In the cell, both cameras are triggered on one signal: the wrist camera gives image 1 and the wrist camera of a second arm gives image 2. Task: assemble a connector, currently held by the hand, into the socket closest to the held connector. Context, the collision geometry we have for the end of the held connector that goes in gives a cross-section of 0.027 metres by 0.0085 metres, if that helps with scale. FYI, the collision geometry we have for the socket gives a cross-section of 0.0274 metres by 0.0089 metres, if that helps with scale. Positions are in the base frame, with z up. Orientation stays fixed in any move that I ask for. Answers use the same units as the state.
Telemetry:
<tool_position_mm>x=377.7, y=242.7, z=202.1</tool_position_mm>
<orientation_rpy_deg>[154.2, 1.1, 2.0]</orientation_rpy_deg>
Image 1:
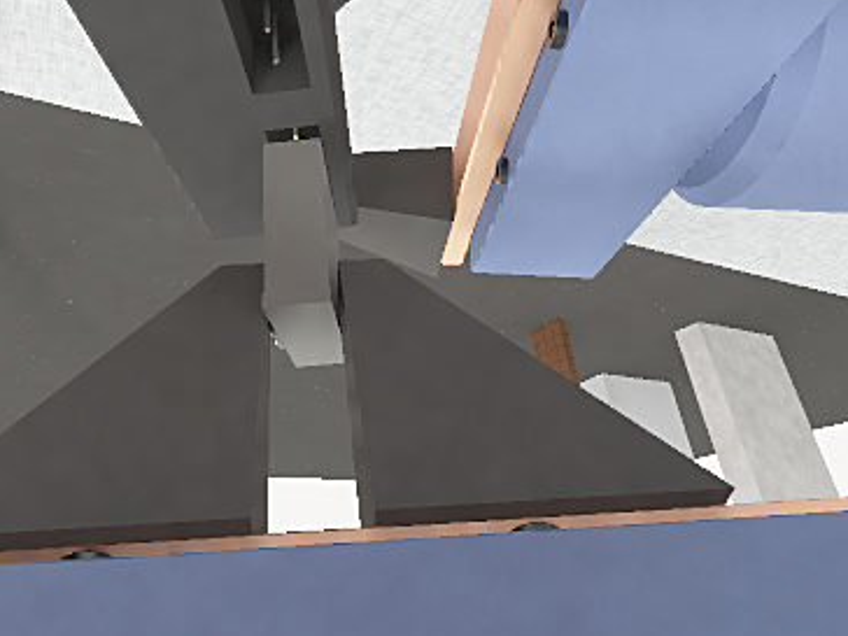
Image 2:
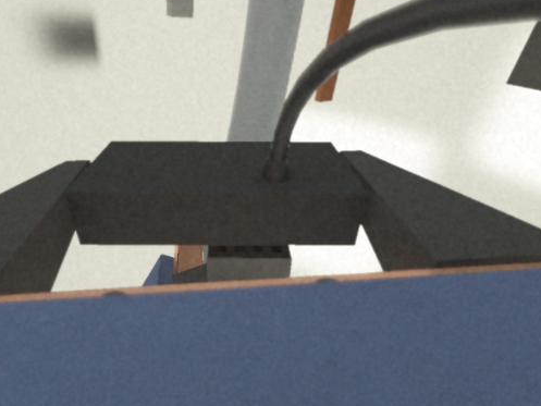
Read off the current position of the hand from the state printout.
x=377.7, y=242.7, z=202.1

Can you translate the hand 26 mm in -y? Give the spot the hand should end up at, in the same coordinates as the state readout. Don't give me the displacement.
x=377.7, y=216.7, z=202.1
